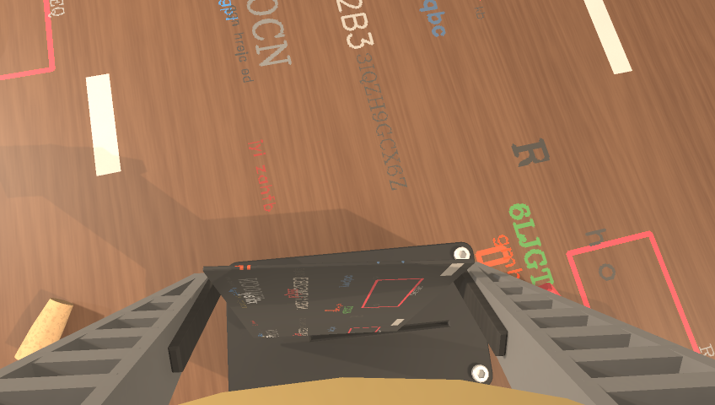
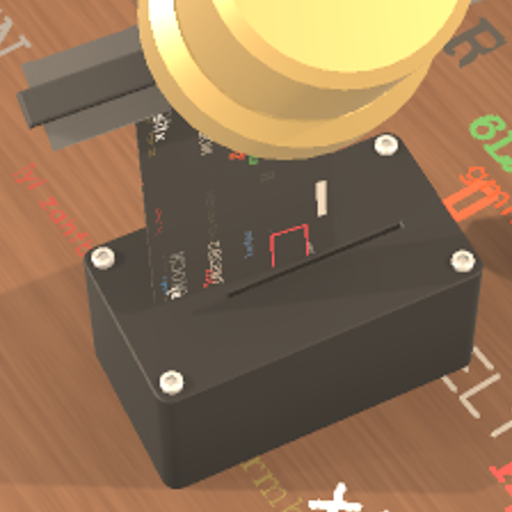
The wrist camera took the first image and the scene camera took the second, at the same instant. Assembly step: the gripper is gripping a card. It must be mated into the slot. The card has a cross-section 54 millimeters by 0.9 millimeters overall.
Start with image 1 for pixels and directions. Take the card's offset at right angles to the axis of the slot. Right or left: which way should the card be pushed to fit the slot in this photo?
It should be pushed to the right.
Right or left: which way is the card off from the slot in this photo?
It's off to the left.
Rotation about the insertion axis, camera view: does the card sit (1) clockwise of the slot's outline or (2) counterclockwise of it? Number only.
1
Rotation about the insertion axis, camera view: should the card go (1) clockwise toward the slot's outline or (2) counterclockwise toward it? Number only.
2
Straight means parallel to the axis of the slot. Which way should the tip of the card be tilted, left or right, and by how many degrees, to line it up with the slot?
Right, 2 degrees
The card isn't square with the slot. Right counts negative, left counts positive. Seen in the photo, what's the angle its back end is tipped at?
-2°
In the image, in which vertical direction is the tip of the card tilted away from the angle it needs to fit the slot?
Down
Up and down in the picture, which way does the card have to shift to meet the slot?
Up
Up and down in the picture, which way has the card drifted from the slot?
Down
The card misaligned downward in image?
Yes
